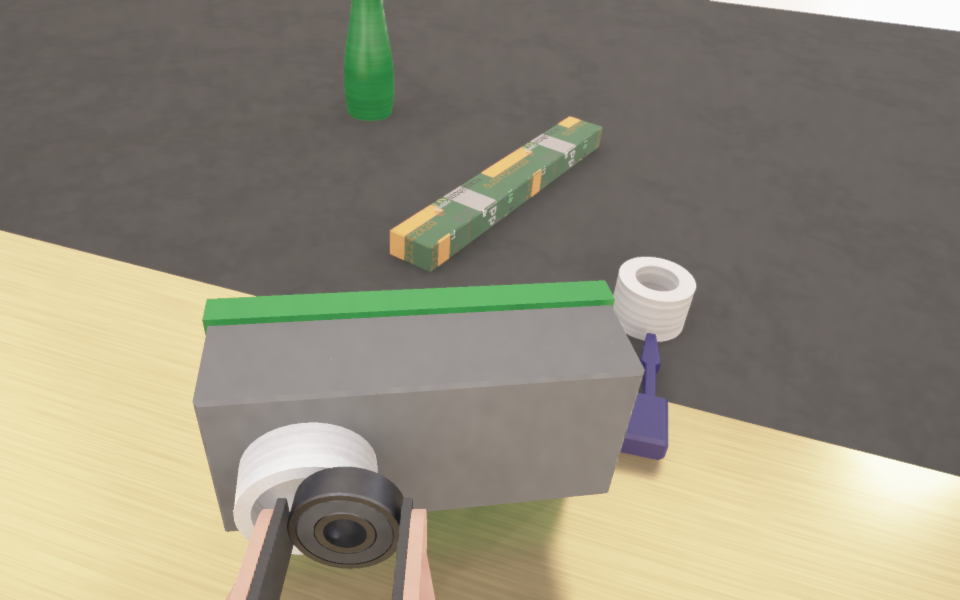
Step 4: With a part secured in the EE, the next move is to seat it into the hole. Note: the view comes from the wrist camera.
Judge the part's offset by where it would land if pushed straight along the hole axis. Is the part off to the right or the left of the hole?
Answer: It's off to the right.

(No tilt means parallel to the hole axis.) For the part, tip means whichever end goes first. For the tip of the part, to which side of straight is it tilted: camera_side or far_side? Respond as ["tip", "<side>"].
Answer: ["tip", "far_side"]

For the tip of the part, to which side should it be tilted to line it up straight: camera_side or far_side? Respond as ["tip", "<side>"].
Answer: ["tip", "camera_side"]

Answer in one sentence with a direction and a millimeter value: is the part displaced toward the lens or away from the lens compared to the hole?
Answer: It is displaced 5.0 mm toward the lens.

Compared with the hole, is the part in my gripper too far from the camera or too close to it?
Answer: It's too close to the camera.

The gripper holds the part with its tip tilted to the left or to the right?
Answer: The tip is tilted to the right.

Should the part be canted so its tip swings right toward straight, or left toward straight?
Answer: Left

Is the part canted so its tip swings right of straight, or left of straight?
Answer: Right
